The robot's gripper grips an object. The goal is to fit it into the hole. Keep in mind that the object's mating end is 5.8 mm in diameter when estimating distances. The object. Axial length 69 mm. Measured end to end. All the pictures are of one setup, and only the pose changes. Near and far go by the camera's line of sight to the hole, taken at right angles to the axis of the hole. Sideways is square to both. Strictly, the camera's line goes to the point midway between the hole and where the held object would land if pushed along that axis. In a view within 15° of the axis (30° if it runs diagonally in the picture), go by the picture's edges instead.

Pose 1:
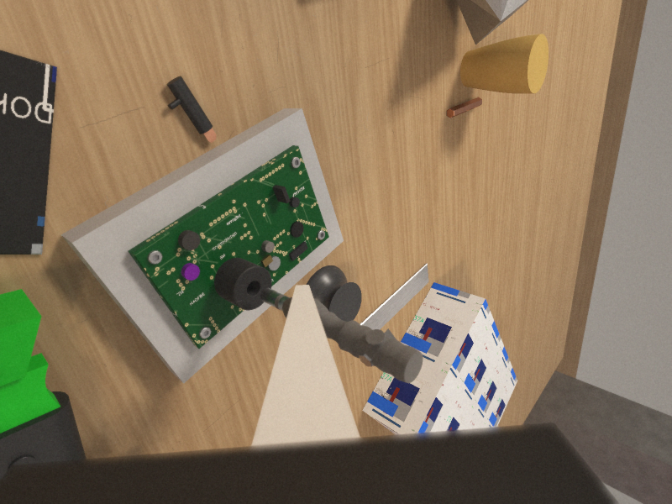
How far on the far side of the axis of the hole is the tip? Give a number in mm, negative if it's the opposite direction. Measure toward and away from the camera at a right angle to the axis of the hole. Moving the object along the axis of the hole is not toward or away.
0.0
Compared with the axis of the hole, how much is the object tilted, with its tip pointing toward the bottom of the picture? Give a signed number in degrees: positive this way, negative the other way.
0
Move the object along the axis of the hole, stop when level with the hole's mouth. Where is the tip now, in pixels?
(254, 288)

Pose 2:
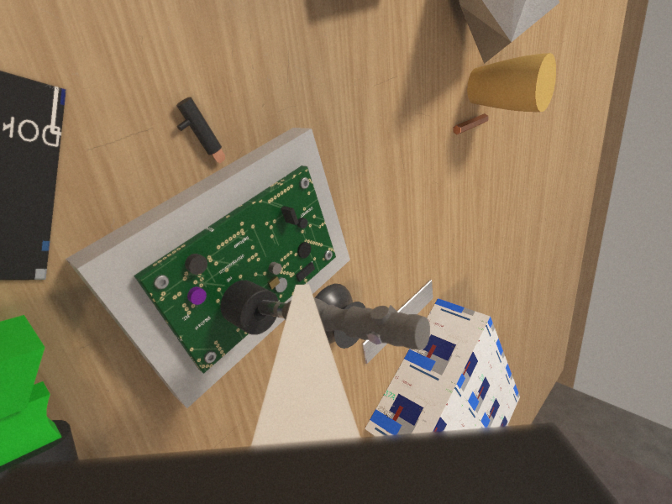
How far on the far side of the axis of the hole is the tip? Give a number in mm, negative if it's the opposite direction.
-2.1
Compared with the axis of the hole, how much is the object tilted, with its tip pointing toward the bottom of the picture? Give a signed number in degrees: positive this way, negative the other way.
12
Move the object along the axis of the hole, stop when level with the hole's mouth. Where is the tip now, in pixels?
(260, 305)

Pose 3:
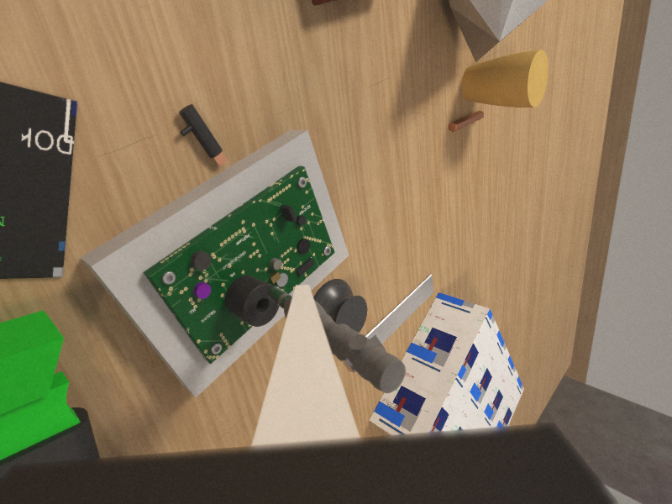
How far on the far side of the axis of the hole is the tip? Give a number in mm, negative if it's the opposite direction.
-5.8
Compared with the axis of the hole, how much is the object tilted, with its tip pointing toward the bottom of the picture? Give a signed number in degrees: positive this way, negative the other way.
-6
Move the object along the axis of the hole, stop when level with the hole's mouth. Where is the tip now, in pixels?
(260, 286)

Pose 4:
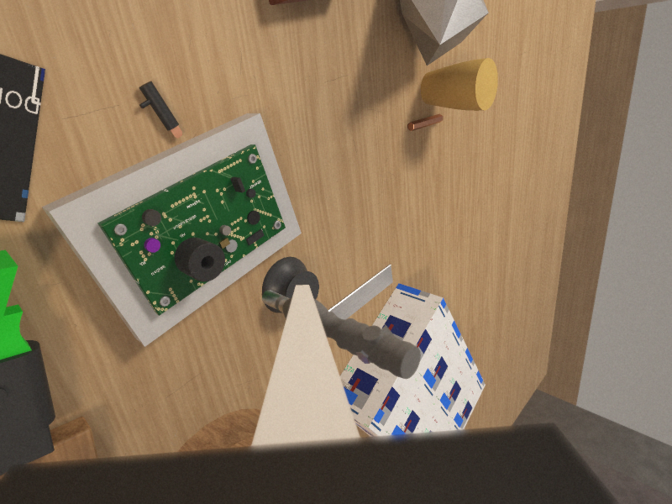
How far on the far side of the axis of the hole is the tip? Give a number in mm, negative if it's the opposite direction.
1.8
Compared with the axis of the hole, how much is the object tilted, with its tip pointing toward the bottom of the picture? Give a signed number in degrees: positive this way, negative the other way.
1
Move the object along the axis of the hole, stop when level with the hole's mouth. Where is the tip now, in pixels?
(208, 268)

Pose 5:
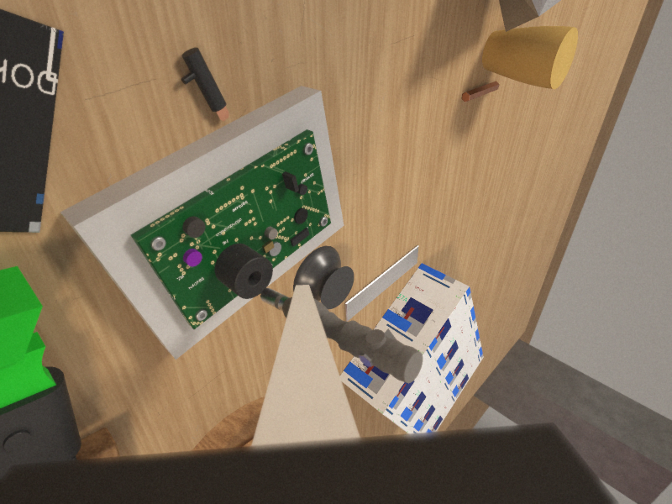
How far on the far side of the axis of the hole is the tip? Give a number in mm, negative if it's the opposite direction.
1.5
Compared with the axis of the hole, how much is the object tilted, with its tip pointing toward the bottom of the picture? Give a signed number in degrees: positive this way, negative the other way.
7
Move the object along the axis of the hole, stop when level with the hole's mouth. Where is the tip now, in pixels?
(253, 285)

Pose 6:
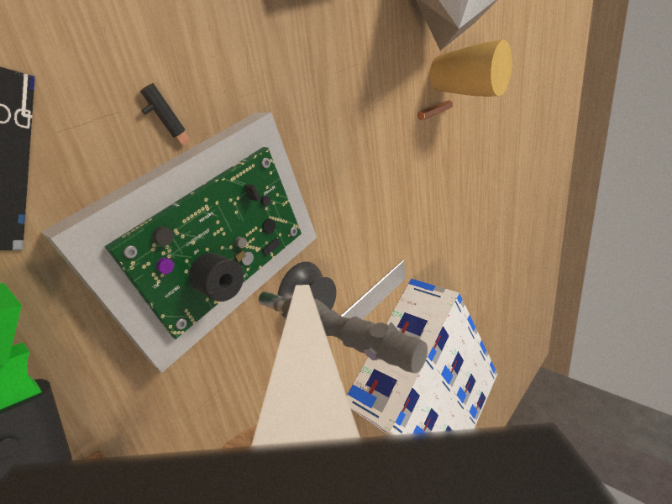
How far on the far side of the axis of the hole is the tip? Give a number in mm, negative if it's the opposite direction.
0.2
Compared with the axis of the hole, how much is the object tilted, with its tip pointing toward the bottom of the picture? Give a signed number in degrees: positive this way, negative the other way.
3
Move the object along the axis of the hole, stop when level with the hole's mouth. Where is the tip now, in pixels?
(226, 280)

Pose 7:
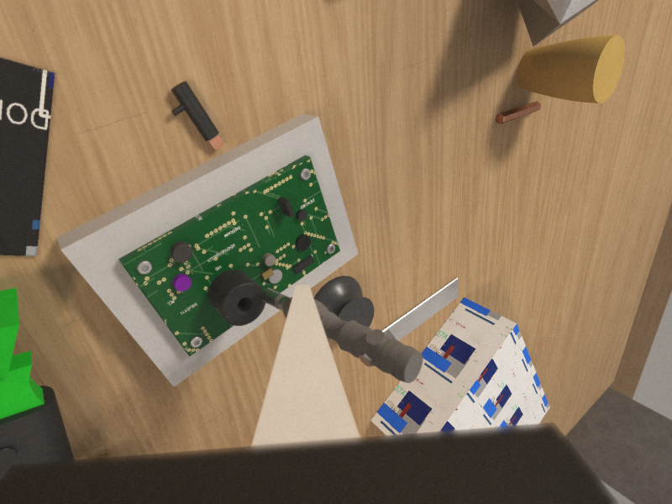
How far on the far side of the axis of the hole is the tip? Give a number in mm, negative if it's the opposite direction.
0.9
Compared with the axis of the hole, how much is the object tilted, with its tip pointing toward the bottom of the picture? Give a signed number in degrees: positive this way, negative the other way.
10
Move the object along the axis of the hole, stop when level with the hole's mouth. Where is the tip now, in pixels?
(261, 290)

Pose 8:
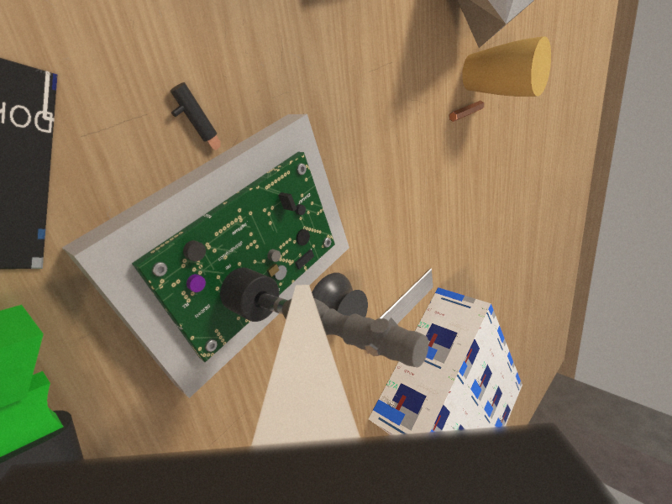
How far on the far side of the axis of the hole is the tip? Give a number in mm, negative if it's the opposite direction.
-0.1
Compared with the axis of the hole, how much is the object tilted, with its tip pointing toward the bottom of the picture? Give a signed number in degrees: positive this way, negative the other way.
5
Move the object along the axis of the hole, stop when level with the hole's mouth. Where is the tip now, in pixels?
(261, 299)
